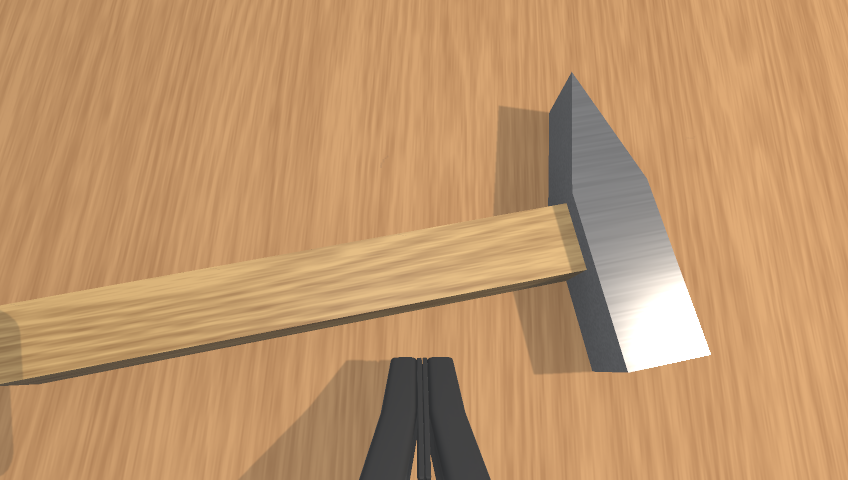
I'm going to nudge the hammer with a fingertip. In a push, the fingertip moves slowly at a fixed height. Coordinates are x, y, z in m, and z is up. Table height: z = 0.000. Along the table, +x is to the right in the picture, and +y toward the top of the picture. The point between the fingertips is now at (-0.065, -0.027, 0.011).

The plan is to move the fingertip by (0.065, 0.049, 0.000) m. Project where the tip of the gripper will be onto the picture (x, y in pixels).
(621, 218)

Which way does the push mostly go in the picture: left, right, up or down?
right

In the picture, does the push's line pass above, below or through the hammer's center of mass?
Through it

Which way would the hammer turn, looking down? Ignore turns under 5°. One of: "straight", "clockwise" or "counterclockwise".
straight
